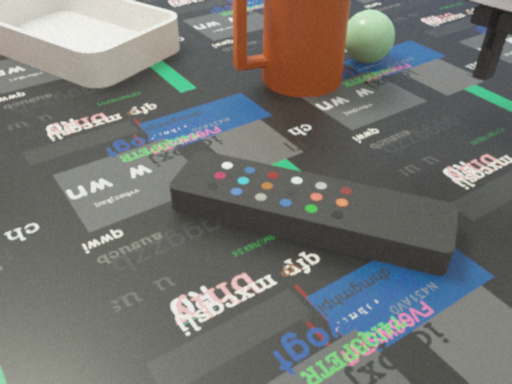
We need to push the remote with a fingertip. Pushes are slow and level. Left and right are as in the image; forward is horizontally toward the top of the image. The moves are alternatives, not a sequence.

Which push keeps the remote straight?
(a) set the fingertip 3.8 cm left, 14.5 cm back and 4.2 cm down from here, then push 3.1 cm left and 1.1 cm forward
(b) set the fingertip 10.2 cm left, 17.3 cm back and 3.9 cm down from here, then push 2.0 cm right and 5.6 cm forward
(a)

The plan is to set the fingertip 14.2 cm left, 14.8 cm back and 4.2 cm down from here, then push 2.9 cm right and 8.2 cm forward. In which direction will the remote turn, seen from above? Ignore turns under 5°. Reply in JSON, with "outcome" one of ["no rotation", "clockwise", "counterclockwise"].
{"outcome": "counterclockwise"}

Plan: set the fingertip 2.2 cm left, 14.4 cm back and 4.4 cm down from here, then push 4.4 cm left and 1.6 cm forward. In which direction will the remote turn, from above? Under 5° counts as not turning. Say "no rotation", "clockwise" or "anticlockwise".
no rotation

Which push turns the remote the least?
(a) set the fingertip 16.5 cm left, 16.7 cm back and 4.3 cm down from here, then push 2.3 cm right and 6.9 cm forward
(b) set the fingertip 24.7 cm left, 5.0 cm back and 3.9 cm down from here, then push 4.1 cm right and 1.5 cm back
(b)

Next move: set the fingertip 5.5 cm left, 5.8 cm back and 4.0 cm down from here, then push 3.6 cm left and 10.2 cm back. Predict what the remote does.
It slides, and turns clockwise by about 35° (seen from above).
